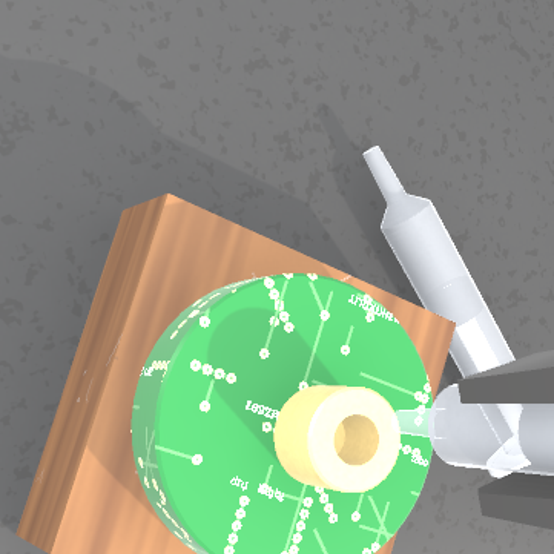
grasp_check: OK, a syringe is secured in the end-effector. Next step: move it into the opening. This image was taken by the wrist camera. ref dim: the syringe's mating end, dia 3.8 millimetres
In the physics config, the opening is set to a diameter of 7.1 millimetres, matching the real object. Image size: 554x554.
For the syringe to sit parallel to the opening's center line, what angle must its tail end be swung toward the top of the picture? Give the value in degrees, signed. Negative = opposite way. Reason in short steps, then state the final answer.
Leading end at (400, 421)
20 mm back along its center line: (500, 426)
If it were straight, that would be at (492, 429)
The difference has a component of 3.2 px toward the top of the picture
At about 8.6 px/mm, that's 3.2 / 8.6 = 0.4 mm
Its tail end leans asin(0.4 / 20) = 1° that way, so its leading end points toward the bottom of the picture
Final answer: -1

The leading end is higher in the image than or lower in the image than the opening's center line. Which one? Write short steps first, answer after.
Leading end at (400, 421), opening at (356, 440)
Gap along the axis ≈ 6.8 mm
Pushed straight in, it lands at (374, 419)
Its miss has a component of 22.6 px toward the top of the picture
Scale that way ≈ 7.34 px/mm
Offset = 22.6 / 7.34 = 3.1 mm
Final answer: Higher

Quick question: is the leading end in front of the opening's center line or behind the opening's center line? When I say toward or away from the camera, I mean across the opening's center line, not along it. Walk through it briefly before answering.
Leading end at (400, 421), opening at (356, 440)
Gap along the axis ≈ 6.8 mm
Pushed straight in, it lands at (374, 419)
Its miss has a component of 15.2 px away from the viewer
Scale that way ≈ 6.35 px/mm
Offset = 15.2 / 6.35 = 2.4 mm
Final answer: Behind

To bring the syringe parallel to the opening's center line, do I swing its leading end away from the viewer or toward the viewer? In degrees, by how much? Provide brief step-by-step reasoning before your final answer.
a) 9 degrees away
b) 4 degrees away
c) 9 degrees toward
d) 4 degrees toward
If it were straight, the syringe would be seen about 32° from end-on
It's seen about 36° from end-on
Its tail end leans 36 - 32 = 4° away from the viewer, so its leading end points toward the viewer
Final answer: b

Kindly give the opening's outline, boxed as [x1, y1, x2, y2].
[333, 414, 379, 465]

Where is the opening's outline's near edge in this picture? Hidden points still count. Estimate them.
(333, 438)

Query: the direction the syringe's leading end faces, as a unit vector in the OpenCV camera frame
[-0.62, -0.04, 0.79]

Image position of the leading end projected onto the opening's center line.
(382, 443)

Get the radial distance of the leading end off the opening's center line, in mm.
3.9 mm
